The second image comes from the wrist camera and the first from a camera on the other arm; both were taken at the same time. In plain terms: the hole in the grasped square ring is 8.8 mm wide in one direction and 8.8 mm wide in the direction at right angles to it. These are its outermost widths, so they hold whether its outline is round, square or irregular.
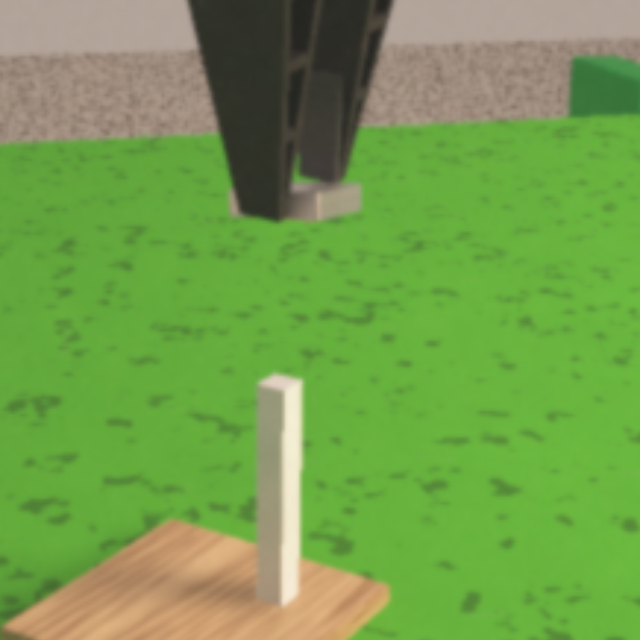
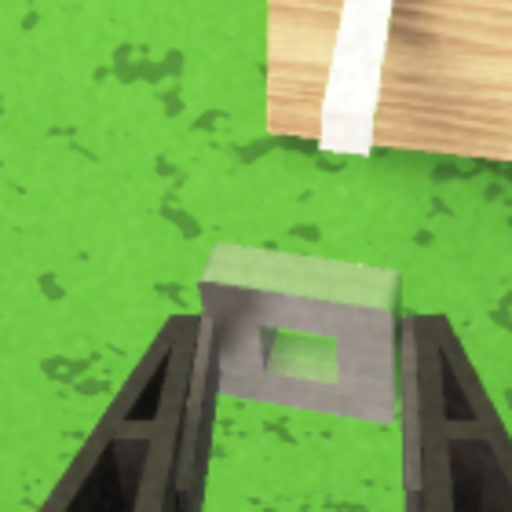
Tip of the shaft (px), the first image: [279, 382]
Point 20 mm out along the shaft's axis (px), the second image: [329, 226]

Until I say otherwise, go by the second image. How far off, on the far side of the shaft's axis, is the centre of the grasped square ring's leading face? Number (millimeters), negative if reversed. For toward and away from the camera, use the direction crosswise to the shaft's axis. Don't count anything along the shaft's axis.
-3.8

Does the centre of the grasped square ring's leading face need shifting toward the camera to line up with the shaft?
No
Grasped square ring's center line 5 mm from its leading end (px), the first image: [296, 190]
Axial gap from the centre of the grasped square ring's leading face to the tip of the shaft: 39.5 mm

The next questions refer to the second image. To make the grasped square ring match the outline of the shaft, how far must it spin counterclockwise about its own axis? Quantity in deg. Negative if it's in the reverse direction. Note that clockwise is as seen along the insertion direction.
-4
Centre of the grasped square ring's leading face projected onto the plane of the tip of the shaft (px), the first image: [293, 386]

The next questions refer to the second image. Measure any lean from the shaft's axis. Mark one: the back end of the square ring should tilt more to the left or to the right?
right

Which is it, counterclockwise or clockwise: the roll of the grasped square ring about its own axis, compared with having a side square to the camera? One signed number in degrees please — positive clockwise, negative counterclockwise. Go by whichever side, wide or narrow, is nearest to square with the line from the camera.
-14
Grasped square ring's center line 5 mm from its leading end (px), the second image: [301, 349]
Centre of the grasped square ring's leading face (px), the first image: [296, 214]
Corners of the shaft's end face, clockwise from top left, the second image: [322, 109], [373, 115], [369, 155], [320, 149]
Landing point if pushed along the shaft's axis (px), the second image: [348, 111]
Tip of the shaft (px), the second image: [346, 132]
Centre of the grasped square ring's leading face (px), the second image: [311, 315]

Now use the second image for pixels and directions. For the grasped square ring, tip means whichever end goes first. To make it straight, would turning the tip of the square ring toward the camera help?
No

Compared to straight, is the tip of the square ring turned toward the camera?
Yes
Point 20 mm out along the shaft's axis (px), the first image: [280, 297]
